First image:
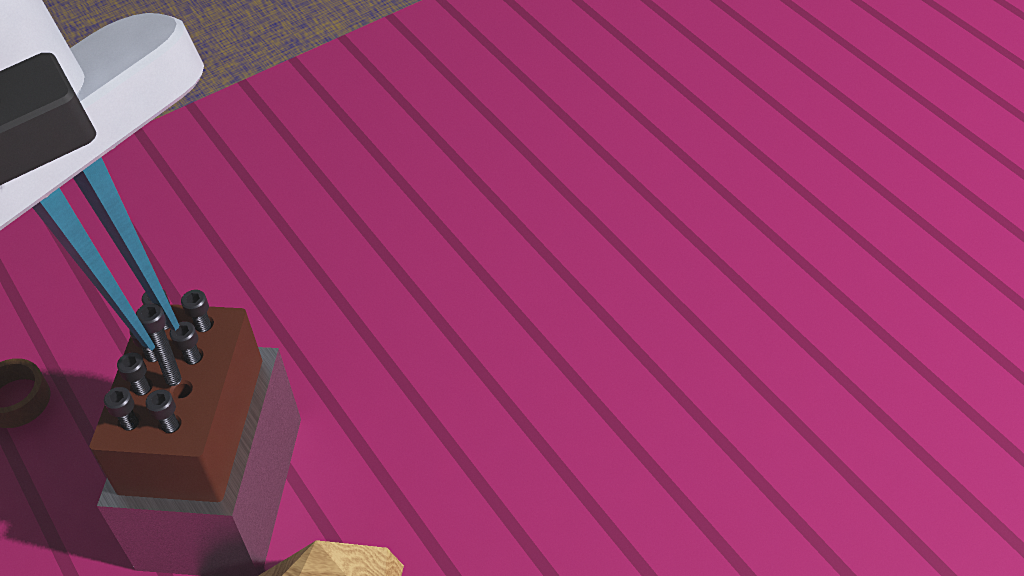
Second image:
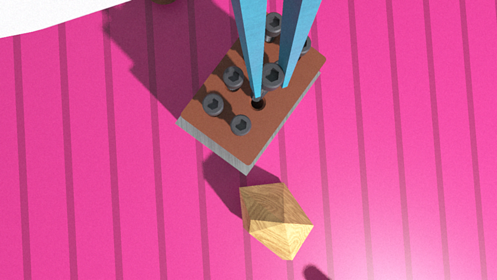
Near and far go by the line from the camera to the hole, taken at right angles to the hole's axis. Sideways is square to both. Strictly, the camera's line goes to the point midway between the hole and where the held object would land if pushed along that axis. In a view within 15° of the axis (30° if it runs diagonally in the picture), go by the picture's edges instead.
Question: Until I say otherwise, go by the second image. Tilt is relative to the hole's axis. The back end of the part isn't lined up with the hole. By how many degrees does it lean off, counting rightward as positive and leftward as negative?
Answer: +2°

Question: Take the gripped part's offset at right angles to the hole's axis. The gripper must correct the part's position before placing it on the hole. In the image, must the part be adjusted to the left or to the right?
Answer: To the right

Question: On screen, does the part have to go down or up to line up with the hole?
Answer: Down

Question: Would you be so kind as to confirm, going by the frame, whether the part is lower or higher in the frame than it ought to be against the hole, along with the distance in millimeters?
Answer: Higher, 3.7 mm

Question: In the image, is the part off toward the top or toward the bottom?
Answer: Top
